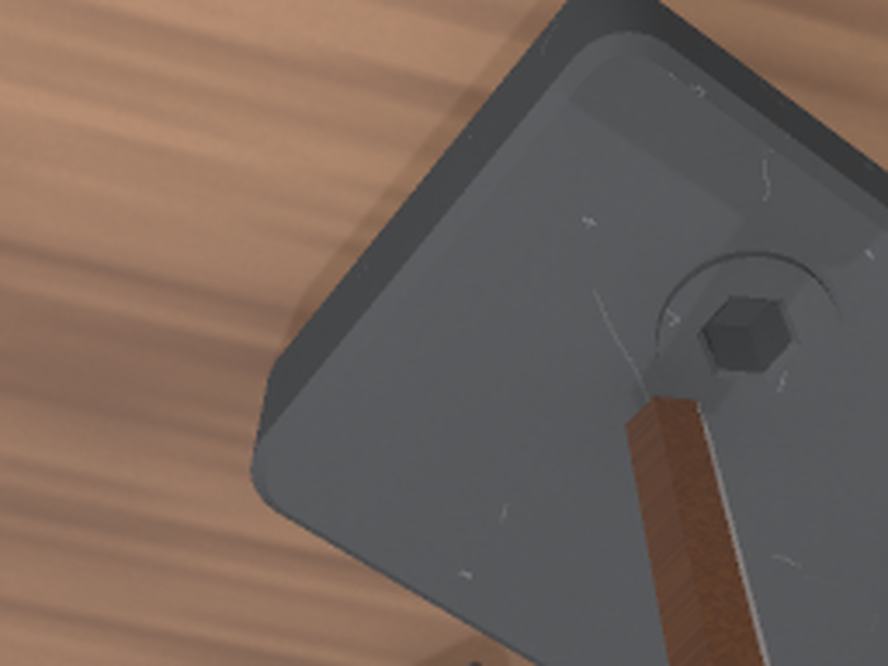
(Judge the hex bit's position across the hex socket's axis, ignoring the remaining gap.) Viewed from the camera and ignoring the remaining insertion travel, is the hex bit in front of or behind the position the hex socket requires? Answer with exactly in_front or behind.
behind

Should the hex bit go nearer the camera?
Yes

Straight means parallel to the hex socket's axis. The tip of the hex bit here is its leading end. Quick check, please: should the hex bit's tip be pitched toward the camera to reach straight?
No

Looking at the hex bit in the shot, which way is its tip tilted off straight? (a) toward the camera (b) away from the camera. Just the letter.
a

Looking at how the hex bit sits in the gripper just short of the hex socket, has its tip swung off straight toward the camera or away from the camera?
Its tip has swung 2° toward the camera.

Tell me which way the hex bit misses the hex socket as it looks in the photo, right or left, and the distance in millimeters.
Left, 8.4 millimeters
